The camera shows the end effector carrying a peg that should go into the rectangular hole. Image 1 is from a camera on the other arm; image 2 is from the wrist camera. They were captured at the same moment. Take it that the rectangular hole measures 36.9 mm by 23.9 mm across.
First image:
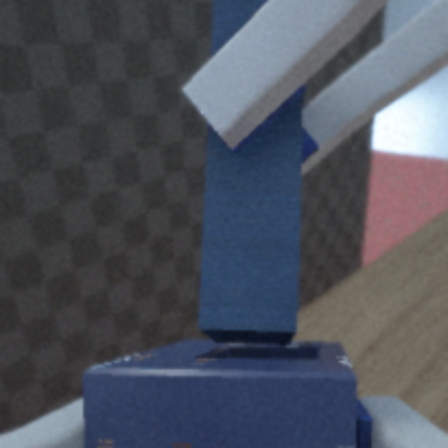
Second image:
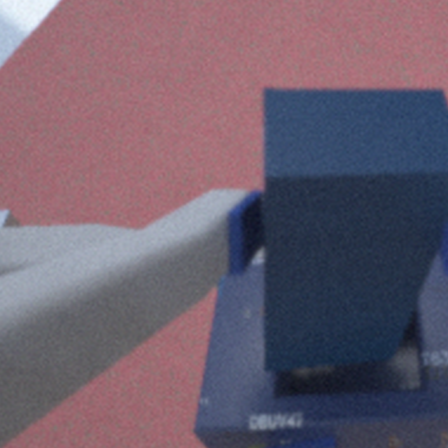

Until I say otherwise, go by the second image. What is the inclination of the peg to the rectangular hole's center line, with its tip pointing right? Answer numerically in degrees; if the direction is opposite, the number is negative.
-9
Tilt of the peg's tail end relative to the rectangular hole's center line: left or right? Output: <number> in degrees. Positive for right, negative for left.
9
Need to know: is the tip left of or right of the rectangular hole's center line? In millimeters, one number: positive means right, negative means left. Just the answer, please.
-5.6
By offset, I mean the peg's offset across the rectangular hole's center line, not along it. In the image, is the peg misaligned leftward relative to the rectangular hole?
Yes
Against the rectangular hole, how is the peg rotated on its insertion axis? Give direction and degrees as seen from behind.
Anticlockwise 6°
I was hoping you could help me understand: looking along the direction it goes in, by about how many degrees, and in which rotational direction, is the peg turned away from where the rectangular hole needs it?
6° counterclockwise
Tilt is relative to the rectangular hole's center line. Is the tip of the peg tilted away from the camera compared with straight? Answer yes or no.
yes
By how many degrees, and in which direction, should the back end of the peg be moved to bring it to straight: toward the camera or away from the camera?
2°, away from the camera
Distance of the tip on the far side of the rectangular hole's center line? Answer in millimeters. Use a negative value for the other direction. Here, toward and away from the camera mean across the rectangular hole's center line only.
3.9
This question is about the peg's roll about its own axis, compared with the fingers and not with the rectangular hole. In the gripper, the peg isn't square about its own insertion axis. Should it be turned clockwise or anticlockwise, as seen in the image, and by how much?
clockwise, 9°
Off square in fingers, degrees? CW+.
-9°
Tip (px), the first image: [250, 338]
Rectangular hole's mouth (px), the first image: [266, 349]
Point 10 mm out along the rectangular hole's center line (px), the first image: [266, 308]
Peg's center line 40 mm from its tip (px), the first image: [256, 169]
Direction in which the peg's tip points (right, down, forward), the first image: [-0.03, 0.99, -0.10]
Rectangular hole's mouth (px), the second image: [350, 343]
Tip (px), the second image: [326, 328]
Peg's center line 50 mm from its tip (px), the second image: [346, 218]
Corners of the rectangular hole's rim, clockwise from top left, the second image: [283, 304], [416, 297], [425, 386], [277, 394]
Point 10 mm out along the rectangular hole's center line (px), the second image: [348, 326]
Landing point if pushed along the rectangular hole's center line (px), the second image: [327, 333]
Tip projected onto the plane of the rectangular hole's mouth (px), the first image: [250, 352]
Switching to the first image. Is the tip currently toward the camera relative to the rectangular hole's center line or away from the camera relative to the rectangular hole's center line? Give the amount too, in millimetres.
Toward, 5.7 mm
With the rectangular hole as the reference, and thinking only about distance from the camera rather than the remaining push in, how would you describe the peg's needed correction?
Further from the camera
